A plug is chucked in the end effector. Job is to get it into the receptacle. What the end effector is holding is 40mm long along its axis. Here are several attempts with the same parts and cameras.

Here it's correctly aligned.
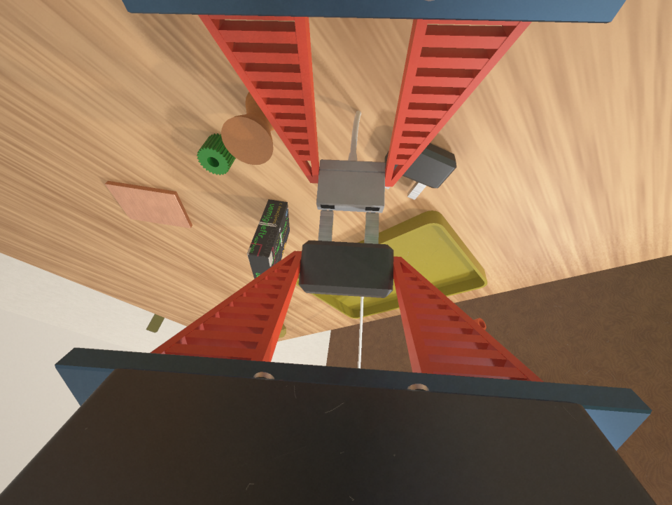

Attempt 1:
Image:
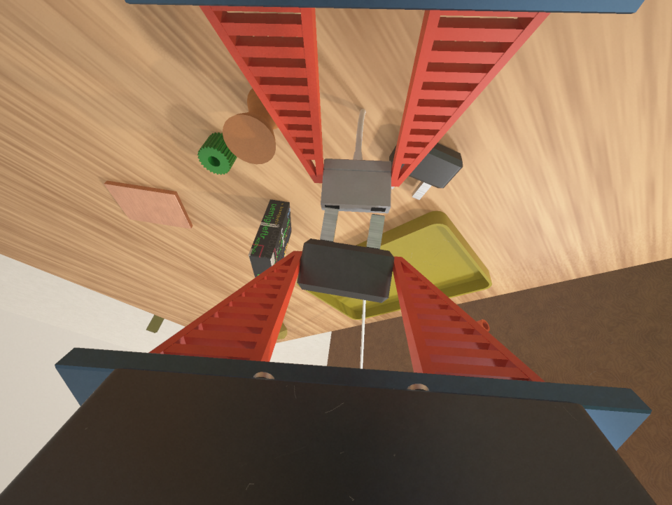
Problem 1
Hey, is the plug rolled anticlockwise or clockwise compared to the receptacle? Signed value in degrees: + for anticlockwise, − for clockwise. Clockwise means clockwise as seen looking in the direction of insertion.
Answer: 0

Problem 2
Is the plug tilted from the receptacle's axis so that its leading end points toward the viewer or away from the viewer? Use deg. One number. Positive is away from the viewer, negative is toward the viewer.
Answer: -9

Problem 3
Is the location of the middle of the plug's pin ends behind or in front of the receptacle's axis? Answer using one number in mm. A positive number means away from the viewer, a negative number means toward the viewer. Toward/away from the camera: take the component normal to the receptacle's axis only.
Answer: -0.1

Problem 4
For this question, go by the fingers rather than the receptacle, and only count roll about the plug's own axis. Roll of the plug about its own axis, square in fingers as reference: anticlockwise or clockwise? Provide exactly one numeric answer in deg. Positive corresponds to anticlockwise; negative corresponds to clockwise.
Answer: 0

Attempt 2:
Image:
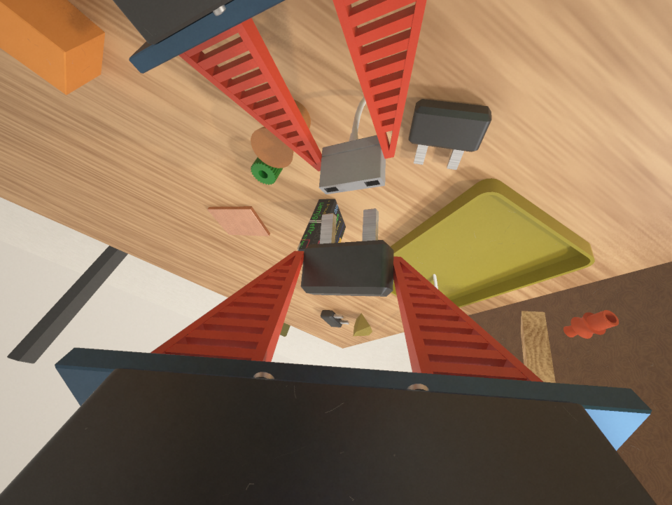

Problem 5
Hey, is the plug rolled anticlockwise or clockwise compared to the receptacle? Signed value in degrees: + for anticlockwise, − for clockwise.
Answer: 0

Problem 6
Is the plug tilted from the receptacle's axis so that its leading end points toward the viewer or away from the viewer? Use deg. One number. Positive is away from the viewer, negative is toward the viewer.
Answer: 0

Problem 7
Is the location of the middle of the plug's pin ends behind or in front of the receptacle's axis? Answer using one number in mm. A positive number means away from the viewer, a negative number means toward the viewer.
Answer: 0.0

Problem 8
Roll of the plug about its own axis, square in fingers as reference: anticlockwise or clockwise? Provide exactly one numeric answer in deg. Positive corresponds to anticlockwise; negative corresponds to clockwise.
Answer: 23

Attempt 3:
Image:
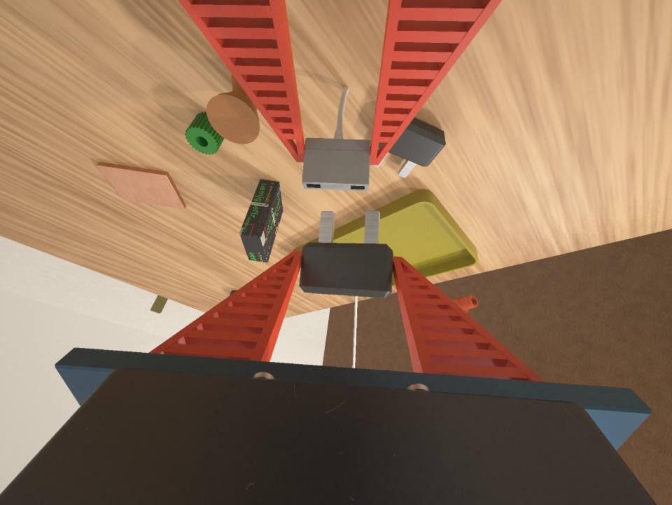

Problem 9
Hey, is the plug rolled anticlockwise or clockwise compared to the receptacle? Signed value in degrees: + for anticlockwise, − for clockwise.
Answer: 12

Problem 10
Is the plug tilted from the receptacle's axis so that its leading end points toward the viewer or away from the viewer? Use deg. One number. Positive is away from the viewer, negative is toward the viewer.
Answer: 0

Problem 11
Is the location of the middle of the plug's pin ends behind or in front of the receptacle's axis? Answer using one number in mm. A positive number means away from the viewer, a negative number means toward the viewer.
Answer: -1.6

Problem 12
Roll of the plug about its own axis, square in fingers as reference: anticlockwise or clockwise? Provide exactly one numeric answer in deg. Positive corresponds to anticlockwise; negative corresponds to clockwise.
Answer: 12

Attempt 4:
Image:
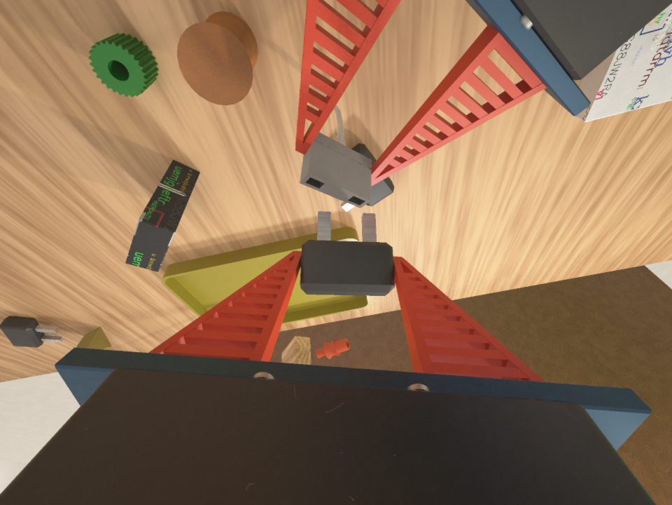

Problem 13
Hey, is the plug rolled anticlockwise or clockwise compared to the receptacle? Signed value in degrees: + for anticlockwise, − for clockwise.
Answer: 29

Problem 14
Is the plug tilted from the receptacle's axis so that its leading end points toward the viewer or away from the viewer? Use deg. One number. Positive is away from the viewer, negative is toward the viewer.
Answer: -2

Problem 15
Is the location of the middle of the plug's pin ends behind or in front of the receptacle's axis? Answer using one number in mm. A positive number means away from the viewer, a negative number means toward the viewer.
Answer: 16.4

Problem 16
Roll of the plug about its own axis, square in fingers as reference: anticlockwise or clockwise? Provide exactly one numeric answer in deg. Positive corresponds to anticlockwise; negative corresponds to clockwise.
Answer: -5

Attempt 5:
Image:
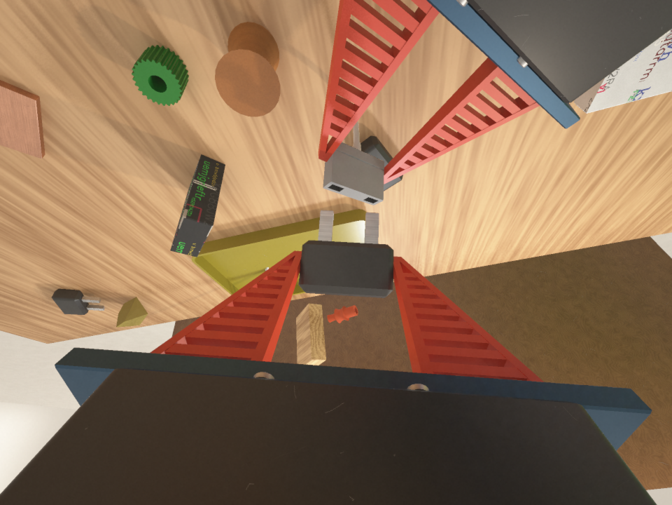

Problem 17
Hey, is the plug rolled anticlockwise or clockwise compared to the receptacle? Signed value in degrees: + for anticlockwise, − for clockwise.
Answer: 33

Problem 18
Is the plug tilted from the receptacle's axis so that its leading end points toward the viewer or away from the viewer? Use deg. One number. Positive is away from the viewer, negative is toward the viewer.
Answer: 0

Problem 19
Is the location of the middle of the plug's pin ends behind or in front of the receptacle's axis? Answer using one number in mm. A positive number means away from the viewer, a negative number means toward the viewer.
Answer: -4.2

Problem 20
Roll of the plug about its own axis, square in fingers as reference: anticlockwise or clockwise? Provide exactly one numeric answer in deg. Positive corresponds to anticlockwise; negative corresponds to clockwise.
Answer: 0
